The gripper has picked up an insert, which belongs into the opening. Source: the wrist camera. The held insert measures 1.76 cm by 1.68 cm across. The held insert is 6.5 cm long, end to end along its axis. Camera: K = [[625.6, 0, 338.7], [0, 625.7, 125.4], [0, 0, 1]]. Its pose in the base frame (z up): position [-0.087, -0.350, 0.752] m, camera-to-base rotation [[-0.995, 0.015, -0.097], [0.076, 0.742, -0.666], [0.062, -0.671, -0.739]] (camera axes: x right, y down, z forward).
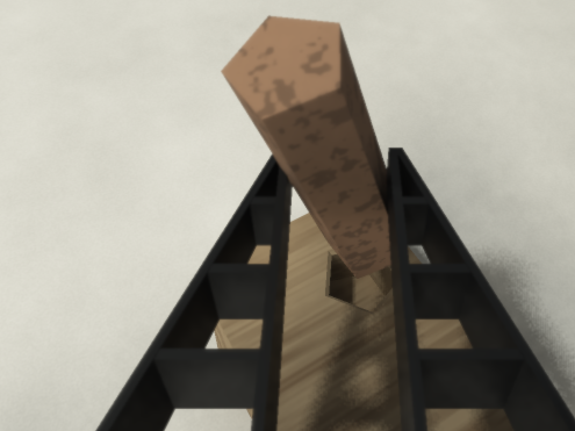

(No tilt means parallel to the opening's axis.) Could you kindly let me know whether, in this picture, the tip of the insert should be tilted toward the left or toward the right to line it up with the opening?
The tip should be tilted toward the left.

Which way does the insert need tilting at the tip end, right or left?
Left

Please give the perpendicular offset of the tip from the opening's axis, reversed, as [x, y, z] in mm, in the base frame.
[-0.4, -2.6, 0.0]

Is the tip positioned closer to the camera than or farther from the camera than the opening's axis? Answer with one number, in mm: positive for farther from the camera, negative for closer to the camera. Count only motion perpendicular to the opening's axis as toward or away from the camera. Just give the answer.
-2.6

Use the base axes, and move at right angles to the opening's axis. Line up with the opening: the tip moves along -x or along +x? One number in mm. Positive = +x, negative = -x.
-0.4

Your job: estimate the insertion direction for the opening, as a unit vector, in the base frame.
[0.00, 0.00, -1.00]

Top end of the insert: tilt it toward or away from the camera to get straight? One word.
away

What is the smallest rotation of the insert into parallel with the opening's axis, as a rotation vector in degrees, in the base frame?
[9, -16, 0]

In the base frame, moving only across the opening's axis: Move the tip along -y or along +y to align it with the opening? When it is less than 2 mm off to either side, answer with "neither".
-y

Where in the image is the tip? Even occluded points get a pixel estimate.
(368, 239)

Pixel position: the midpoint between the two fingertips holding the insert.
(339, 166)

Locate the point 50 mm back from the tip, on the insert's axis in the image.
(313, 121)

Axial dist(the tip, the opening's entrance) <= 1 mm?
no

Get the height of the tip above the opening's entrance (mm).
20.8 mm

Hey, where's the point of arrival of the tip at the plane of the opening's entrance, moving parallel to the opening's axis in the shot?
(360, 284)

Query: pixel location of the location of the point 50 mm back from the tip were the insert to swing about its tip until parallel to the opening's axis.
(398, 74)
